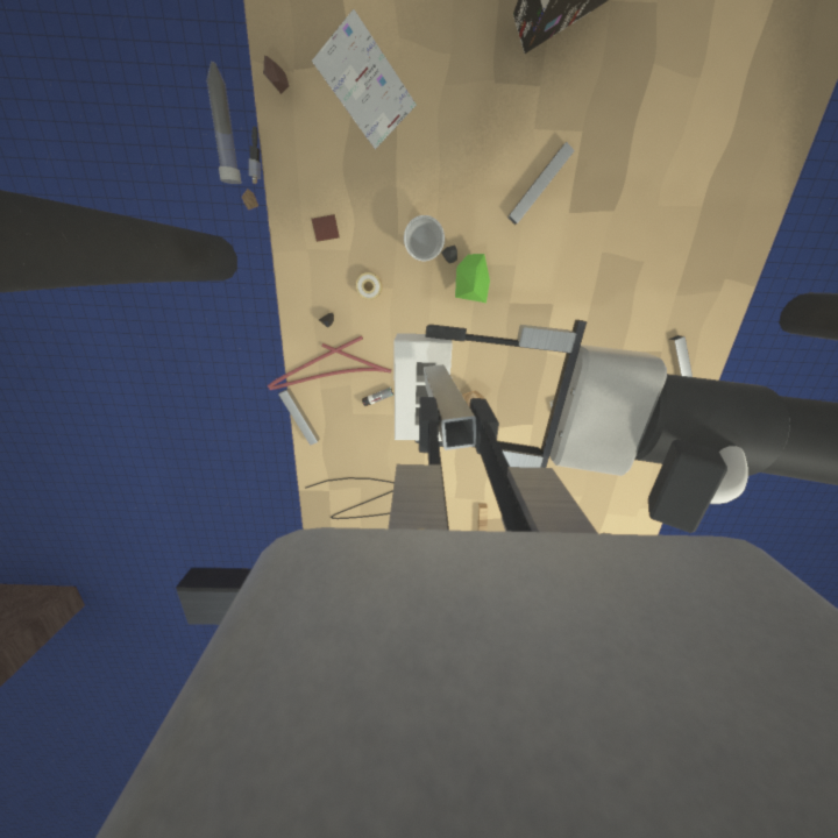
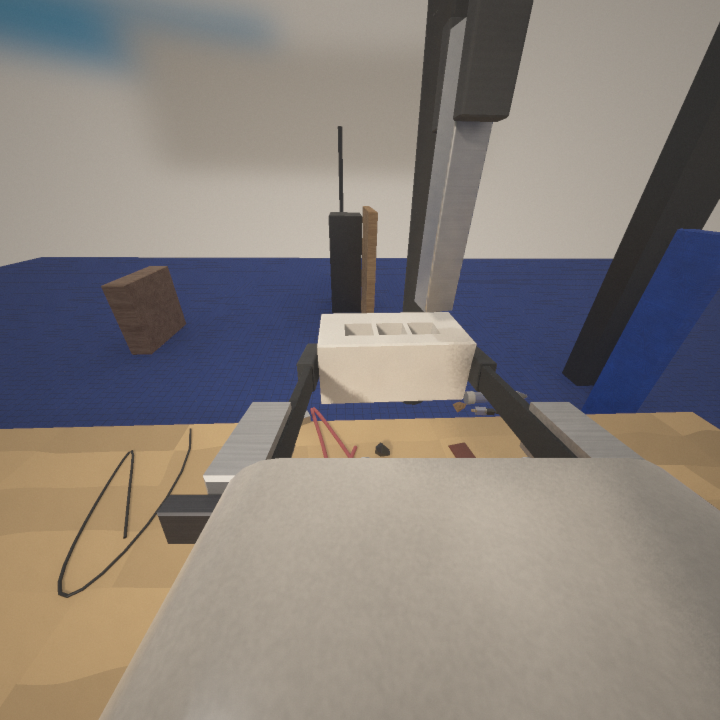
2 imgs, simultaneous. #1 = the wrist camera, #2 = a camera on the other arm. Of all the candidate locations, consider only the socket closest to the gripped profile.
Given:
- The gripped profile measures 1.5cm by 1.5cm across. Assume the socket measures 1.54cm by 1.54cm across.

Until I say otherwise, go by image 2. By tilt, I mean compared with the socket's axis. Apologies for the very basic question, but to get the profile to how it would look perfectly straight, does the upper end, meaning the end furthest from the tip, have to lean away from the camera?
Yes
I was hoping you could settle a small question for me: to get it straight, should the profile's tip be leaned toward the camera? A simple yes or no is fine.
Yes
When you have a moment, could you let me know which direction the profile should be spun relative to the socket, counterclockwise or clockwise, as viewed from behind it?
Clockwise
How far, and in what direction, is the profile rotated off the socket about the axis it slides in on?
8 degrees counterclockwise
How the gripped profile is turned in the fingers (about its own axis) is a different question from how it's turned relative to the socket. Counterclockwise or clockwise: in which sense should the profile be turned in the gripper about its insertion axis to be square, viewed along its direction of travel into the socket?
Clockwise
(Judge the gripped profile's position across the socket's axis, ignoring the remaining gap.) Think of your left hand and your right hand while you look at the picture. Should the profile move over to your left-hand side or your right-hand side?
It should move over to the left-hand side.
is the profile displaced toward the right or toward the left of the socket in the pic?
toward the right
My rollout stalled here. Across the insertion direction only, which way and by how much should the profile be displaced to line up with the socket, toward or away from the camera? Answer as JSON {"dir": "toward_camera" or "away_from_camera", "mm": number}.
{"dir": "away_from_camera", "mm": 5}
